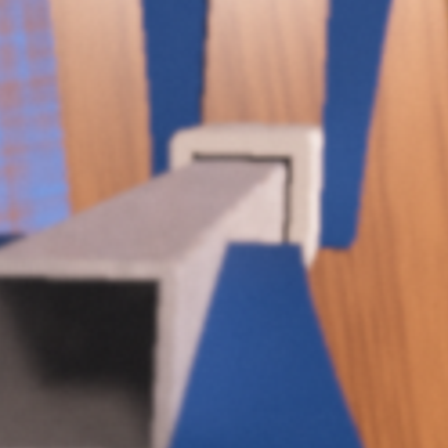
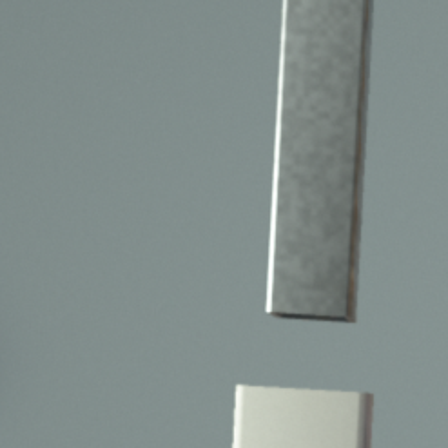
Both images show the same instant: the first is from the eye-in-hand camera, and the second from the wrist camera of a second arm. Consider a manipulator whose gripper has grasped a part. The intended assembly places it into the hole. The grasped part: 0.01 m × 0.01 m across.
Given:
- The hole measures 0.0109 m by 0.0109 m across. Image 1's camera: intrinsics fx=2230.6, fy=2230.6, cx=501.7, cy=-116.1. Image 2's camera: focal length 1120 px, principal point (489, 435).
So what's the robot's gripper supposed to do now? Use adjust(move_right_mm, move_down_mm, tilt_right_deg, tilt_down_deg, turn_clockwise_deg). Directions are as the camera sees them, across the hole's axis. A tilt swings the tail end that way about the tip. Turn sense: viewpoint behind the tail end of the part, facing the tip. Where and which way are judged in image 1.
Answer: adjust(0.0, 0.0, 0, 0, 0)
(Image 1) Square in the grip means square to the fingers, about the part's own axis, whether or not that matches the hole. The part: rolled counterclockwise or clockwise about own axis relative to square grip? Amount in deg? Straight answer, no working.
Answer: 0.0°
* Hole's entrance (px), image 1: (240, 204)
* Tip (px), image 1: (235, 209)
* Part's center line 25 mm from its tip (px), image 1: (218, 225)
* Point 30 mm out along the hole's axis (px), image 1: (221, 222)
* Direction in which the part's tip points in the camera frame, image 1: [-0.06, 0.09, 0.99]
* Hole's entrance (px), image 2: (308, 389)
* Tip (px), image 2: (312, 317)
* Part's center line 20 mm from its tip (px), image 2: (321, 152)
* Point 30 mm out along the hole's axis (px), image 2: (322, 142)
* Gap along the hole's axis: 9 mm
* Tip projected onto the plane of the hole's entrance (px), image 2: (308, 389)
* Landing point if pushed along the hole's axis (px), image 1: (240, 204)
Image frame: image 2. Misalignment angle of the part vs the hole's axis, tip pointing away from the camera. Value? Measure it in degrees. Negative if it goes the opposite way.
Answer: 0.0
